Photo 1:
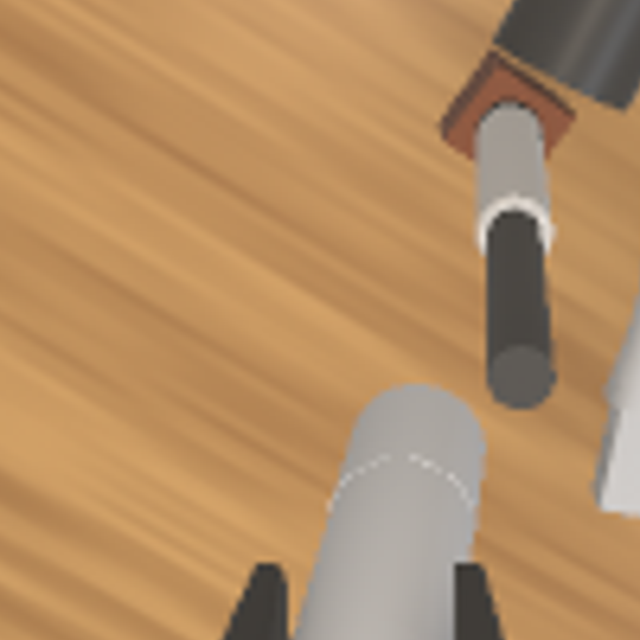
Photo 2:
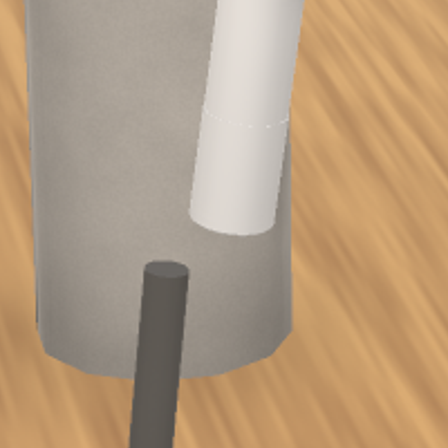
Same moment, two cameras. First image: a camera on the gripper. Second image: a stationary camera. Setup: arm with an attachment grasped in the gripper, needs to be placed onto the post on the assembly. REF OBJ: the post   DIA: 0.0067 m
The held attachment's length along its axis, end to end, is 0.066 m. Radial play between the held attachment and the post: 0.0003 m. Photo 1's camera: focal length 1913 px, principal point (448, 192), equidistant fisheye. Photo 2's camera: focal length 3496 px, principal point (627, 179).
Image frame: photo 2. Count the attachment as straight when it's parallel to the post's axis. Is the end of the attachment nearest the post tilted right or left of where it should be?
left

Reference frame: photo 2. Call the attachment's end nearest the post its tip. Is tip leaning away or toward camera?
away

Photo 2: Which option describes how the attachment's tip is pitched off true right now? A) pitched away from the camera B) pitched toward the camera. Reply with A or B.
A

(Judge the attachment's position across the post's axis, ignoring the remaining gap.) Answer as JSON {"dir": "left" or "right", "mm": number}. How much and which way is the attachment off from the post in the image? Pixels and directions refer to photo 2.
{"dir": "right", "mm": 9}

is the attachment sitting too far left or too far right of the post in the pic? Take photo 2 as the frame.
too far right

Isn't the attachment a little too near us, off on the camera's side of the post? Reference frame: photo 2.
Yes

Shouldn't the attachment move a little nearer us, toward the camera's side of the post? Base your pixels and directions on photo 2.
No

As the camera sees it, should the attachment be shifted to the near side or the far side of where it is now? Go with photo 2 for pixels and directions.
the far side
